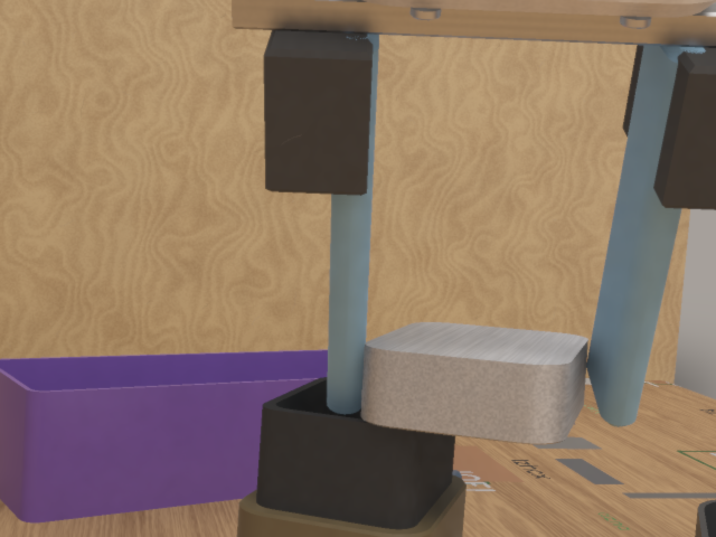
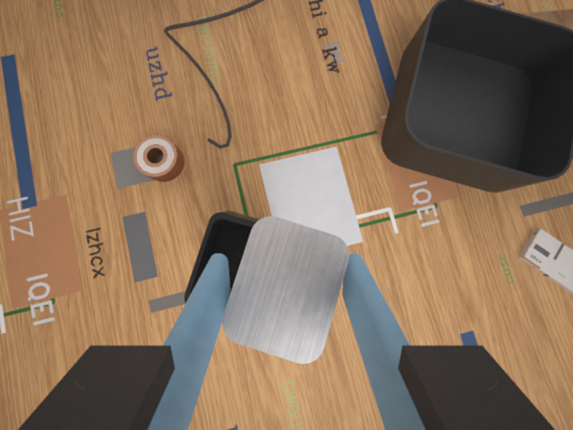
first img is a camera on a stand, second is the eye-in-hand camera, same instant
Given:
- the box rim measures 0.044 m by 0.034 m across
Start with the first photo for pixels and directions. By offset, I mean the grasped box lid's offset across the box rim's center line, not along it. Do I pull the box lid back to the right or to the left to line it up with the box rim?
left
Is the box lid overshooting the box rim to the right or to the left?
right
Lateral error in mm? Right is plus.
23.9 mm
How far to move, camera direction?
5.0 mm away from the camera.
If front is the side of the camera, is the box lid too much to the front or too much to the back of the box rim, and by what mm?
Too much to the front, 5.0 mm.
